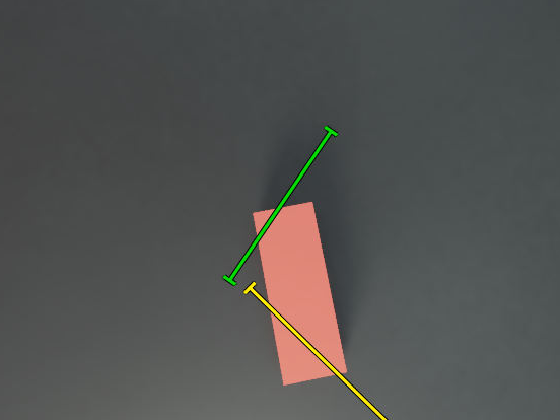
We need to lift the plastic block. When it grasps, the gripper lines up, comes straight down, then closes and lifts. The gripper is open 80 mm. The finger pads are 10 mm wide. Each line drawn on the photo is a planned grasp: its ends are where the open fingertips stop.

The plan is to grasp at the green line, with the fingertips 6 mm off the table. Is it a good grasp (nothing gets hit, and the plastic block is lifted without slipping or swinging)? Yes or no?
No
